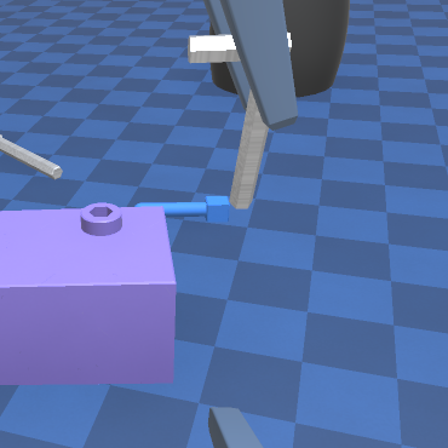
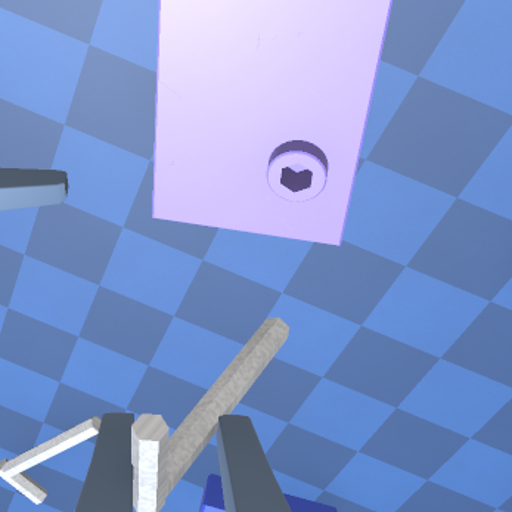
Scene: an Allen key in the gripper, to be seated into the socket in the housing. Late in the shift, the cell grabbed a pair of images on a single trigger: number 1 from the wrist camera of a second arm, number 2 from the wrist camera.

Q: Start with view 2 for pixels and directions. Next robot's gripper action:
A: Tilt the Allen key's rear end 21° right, pivoting on its tip. Shift the Allen key 41.4 mm towards the camera. Then slide it straight in.
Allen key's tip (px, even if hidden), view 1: (240, 202)
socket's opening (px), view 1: (101, 211)
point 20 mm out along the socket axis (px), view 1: (98, 150)
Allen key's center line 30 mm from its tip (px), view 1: (256, 126)
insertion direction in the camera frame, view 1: [0.06, 0.86, 0.51]
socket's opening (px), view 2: (296, 177)
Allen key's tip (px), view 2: (278, 326)
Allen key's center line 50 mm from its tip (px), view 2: (163, 473)
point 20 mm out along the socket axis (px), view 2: (288, 234)
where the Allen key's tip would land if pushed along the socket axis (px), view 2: (278, 323)
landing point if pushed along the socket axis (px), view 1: (240, 205)
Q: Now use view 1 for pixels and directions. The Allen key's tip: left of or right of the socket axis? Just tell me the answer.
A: right
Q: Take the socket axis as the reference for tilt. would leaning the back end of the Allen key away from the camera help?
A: yes
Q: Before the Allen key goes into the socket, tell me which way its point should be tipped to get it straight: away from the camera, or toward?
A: Toward
